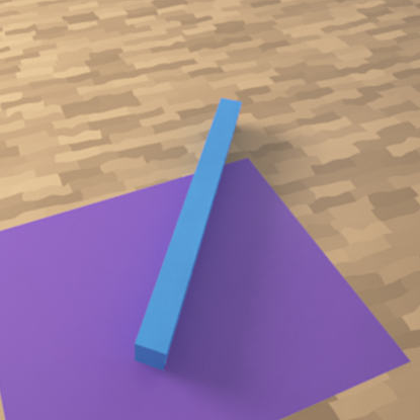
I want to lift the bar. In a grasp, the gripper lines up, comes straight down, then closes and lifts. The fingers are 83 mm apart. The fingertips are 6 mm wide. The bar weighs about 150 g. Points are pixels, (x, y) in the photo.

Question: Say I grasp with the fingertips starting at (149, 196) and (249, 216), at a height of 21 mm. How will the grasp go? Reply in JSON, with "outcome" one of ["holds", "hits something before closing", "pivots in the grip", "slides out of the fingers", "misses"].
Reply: {"outcome": "holds"}
